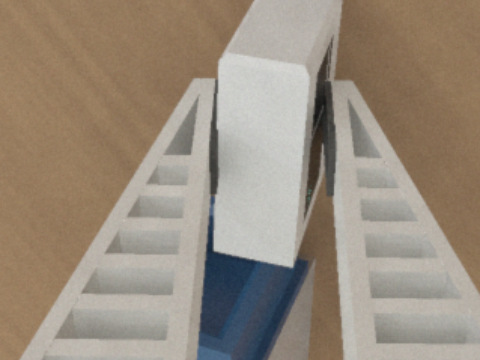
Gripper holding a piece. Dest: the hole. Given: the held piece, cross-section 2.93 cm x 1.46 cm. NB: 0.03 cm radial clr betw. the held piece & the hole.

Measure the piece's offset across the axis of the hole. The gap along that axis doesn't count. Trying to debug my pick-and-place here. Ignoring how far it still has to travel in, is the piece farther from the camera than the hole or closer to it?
Farther

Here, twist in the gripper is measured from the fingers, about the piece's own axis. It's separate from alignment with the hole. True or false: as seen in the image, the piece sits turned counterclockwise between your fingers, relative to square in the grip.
False

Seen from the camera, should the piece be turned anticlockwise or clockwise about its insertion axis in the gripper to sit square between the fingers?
Anticlockwise

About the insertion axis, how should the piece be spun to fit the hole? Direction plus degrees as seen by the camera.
CW 6°

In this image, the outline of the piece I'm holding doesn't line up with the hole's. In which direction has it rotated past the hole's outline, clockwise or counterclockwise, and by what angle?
Counterclockwise, 6°.

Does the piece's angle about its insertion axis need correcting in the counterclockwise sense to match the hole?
No.

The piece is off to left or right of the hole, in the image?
Right

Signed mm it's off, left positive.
-11.6 mm
